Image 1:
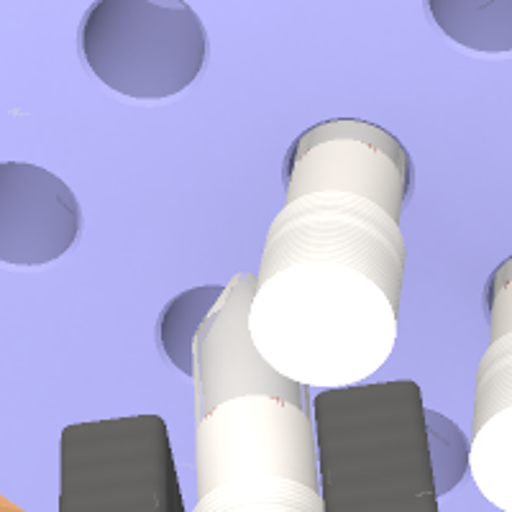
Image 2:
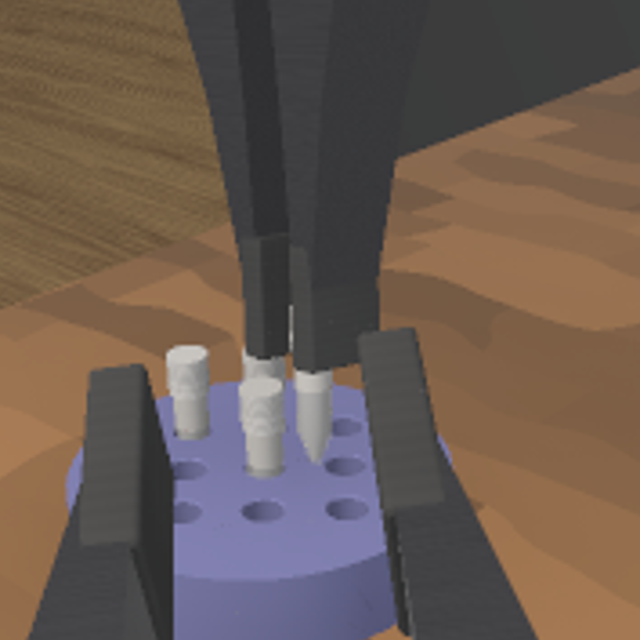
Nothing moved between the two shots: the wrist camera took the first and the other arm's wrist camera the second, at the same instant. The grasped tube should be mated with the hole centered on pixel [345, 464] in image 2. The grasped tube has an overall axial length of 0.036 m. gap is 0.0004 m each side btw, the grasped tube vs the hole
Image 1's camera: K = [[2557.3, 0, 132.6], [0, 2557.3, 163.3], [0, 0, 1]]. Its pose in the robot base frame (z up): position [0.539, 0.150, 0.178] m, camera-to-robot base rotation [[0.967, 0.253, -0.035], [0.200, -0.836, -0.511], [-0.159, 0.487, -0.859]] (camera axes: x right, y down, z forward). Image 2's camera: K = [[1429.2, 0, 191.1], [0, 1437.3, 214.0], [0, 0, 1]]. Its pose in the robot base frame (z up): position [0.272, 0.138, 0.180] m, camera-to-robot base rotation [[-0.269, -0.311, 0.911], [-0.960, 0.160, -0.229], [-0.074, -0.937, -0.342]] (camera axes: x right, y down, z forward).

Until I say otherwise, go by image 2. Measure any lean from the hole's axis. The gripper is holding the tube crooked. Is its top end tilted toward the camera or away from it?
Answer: away
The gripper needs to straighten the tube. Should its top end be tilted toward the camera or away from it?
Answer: toward
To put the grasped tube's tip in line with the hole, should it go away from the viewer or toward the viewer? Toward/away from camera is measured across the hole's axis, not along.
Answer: away
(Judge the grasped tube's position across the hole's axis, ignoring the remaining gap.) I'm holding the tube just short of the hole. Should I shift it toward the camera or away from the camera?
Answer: I should shift it away from the camera.
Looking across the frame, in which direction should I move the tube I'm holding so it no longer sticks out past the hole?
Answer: To the right.
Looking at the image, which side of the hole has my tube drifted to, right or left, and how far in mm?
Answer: Left, 6.6 mm
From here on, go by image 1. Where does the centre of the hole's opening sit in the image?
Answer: x=217, y=339
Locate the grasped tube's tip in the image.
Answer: x=244, y=282
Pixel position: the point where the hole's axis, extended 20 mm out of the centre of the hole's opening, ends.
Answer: x=180, y=493
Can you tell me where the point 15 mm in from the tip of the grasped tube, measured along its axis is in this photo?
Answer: x=252, y=415
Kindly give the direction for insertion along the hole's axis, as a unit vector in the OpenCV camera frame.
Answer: [0.16, -0.49, 0.86]
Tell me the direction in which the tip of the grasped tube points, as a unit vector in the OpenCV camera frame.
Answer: [-0.01, -0.59, 0.81]
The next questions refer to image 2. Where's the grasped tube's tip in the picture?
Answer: x=316, y=462
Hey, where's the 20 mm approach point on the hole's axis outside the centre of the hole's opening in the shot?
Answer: x=342, y=385
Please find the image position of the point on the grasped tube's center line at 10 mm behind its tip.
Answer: x=314, y=420
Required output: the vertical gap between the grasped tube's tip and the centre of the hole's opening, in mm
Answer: 1.6
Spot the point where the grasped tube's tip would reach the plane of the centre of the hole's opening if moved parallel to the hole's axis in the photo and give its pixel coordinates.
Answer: x=316, y=469
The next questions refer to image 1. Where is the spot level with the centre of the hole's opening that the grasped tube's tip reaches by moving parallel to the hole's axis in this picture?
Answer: x=246, y=271
